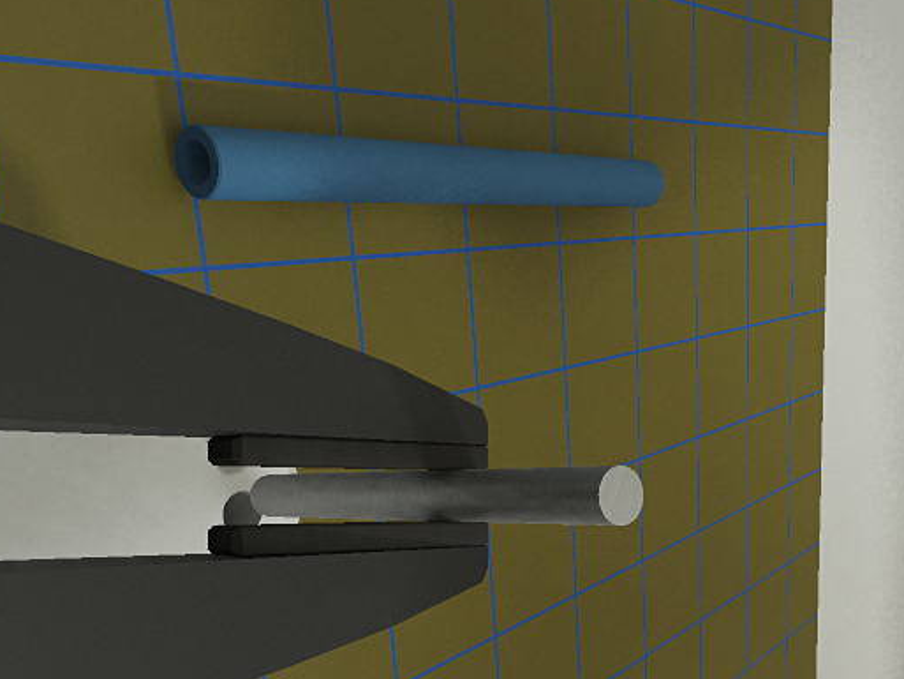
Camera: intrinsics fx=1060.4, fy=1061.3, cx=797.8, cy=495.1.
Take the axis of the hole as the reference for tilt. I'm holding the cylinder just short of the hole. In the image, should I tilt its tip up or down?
Up

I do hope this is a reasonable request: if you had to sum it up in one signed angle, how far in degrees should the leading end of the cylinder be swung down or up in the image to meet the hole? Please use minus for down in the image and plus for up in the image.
+6°

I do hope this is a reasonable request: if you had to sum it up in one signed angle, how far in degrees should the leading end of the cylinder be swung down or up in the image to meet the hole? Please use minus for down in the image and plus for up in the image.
+6°

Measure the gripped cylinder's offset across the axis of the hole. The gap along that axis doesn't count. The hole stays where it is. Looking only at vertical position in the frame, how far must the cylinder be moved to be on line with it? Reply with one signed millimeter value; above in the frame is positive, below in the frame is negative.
-2 mm

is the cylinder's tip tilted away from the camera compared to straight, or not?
yes
